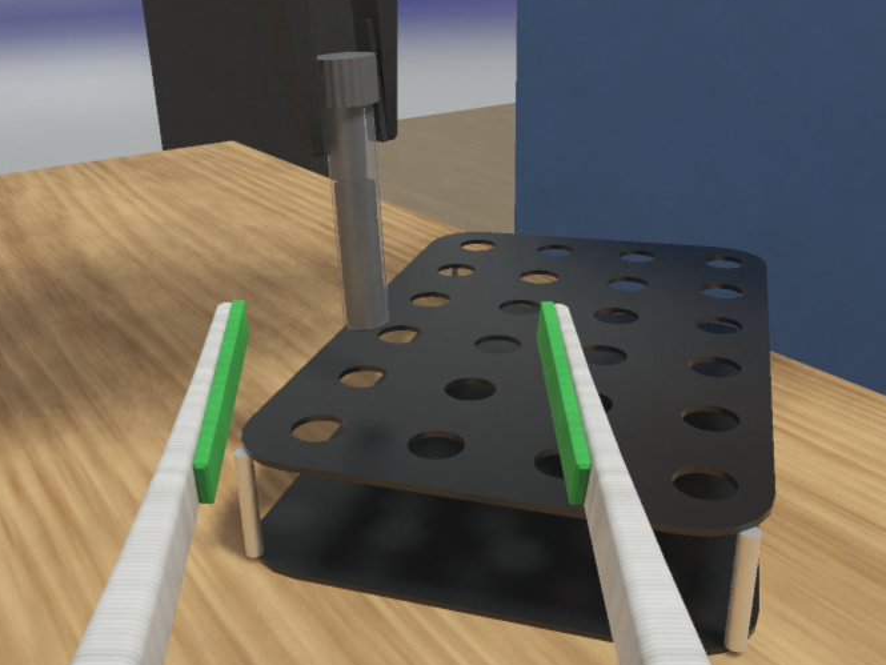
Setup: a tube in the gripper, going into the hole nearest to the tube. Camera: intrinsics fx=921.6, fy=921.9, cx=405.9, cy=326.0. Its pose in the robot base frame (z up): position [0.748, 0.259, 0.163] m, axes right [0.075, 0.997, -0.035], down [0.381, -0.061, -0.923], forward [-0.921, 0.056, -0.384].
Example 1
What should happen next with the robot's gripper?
Move the tube 2 mm left and 3 mm away from the camera. Then guide it straight in.
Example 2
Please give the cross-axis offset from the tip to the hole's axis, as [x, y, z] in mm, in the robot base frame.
[-3.0, -1.8, 0.0]
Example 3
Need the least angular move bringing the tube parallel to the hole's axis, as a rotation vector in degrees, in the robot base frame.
[-2, 0, 0]
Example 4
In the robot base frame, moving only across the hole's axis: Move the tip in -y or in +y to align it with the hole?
-y
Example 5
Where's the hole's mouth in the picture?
(363, 376)
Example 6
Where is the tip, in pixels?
(366, 323)
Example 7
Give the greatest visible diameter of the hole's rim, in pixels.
50 px
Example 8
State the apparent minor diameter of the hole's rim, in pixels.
21 px
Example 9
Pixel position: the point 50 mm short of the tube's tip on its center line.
(352, 155)
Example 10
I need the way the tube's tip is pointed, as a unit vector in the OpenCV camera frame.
[0.06, 0.92, 0.38]
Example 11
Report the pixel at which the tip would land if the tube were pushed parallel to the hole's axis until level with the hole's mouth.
(369, 379)
